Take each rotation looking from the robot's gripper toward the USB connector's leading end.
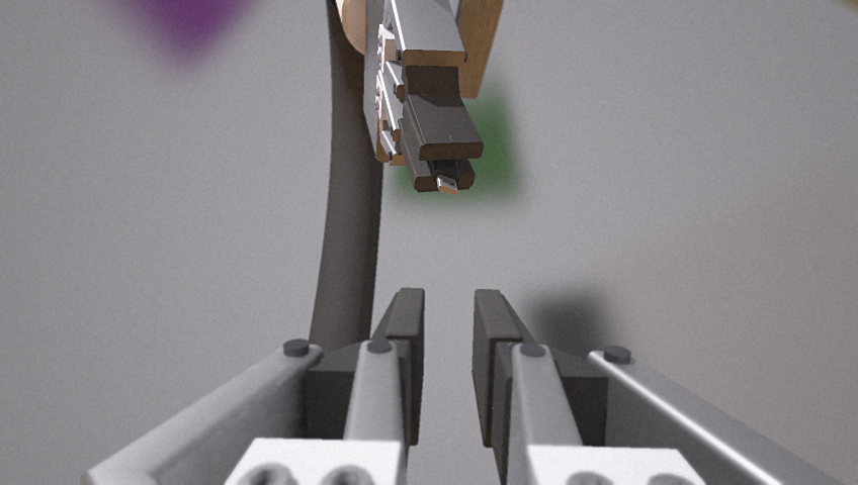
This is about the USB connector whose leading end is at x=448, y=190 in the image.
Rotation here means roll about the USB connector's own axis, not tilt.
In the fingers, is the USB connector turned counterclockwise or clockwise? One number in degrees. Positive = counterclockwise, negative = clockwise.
18
